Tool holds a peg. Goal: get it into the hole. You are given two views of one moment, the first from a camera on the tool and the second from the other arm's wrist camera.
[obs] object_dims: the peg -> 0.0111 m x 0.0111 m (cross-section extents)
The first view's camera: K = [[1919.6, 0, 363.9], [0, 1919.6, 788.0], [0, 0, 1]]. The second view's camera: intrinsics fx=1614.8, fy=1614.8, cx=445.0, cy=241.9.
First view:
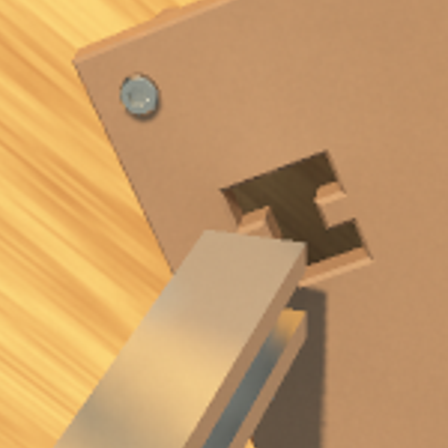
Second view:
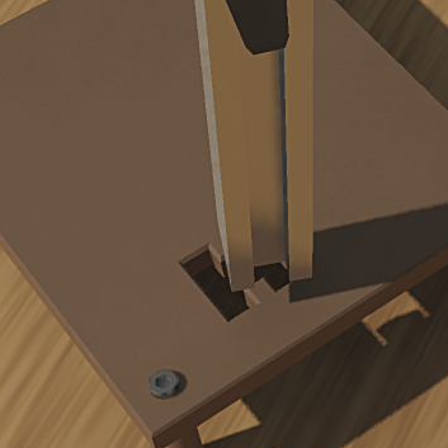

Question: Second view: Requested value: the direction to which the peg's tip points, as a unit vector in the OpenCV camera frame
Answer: [-0.07, 0.47, 0.88]
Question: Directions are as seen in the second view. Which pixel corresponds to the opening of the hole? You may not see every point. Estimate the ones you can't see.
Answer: (242,267)
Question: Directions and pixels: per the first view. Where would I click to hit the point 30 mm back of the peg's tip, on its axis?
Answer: (169,423)
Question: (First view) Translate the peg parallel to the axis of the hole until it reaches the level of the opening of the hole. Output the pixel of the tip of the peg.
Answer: (266,256)
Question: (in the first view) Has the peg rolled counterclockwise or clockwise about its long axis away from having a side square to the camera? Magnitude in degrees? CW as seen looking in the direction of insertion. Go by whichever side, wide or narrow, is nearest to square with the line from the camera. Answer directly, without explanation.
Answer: counterclockwise, 29°
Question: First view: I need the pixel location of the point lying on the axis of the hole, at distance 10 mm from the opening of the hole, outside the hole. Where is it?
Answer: (284,263)
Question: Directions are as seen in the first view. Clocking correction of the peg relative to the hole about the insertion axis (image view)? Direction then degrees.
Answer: CCW 24 deg
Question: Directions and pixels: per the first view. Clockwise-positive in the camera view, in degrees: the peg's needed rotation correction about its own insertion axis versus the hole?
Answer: -24°
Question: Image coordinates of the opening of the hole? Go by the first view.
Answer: (295,226)
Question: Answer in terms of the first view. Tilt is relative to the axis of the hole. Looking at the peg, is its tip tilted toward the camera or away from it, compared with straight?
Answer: toward
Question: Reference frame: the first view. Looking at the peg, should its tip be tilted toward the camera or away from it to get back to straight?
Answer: away
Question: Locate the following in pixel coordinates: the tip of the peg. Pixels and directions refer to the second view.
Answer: (264,250)
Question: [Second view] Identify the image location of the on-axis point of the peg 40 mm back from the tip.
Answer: (256,89)
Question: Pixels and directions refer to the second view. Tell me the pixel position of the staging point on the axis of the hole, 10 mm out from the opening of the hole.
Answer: (232,225)
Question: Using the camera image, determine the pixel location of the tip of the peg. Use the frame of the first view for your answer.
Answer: (257,282)
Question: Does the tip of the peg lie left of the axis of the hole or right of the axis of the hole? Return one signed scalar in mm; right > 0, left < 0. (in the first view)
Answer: -2.1
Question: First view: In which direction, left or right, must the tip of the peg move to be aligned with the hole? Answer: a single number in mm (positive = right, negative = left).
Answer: 2.1
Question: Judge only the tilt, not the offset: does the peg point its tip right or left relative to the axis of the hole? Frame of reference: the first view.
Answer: right
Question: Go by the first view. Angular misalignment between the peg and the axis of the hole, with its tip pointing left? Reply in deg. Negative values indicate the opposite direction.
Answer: -7
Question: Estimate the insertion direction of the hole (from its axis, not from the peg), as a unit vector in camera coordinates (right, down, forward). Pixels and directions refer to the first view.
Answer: [0.09, -0.61, 0.79]
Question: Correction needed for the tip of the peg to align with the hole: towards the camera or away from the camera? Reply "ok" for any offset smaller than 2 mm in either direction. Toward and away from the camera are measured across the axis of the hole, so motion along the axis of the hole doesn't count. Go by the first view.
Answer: towards
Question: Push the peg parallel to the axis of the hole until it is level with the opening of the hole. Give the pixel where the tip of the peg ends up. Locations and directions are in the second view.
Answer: (270,280)
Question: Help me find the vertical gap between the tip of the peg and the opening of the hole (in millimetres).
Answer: 7.2 mm
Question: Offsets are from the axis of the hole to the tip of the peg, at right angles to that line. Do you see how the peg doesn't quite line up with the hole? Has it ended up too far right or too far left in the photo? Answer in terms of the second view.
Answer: It's ended up too far right.
